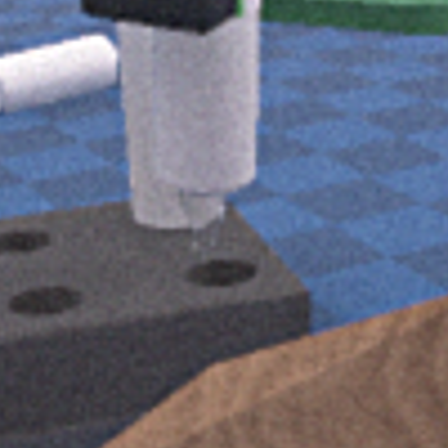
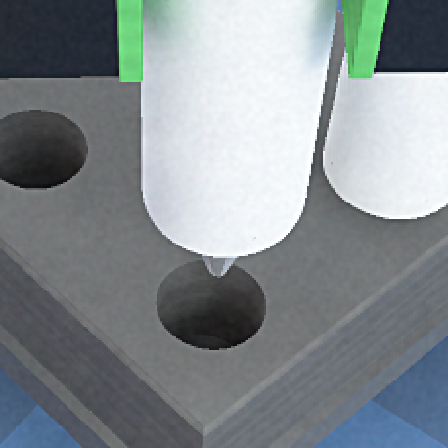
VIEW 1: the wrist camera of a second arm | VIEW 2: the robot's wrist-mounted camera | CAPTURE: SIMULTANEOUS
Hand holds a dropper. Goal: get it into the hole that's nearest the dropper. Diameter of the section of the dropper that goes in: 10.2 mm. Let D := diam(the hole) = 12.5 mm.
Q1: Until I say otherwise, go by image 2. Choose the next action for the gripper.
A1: Tilt the dropper's back end 7° away from the camera, pivoting on its bottom. Move the dropper 3.5 mm towards the camera. Then guide it straight in.
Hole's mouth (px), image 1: (221, 272)
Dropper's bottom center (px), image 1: (204, 258)
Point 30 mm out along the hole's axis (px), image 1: (209, 102)
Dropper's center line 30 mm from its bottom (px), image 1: (205, 92)
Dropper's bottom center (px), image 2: (217, 268)
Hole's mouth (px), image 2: (211, 303)
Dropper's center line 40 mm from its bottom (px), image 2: (236, 32)
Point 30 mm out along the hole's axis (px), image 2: (237, 118)
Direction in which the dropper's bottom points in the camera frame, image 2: [0.00, 0.41, 0.91]
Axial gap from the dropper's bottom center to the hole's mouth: 2.0 mm
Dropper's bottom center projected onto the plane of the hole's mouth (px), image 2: (216, 279)
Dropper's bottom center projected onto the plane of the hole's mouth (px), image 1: (205, 269)
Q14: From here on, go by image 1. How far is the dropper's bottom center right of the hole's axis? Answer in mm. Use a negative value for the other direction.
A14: -2.7
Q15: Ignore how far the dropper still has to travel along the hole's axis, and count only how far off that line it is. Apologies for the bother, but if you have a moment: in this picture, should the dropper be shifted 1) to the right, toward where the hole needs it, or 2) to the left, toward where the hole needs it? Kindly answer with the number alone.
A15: 1
